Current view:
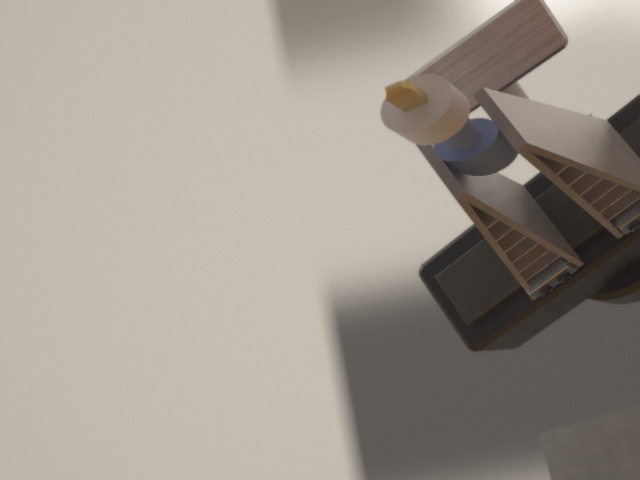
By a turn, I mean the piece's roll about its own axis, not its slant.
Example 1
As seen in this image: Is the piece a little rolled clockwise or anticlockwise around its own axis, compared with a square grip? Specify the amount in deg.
Clockwise, 20°
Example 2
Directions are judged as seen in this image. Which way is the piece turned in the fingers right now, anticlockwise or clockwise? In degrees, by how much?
Clockwise, 20°
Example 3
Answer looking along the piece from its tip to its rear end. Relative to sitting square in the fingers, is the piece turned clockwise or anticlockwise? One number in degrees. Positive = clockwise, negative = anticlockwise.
20
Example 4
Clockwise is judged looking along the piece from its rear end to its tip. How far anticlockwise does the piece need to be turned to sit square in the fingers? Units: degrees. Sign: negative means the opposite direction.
-20
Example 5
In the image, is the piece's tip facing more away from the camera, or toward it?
Toward
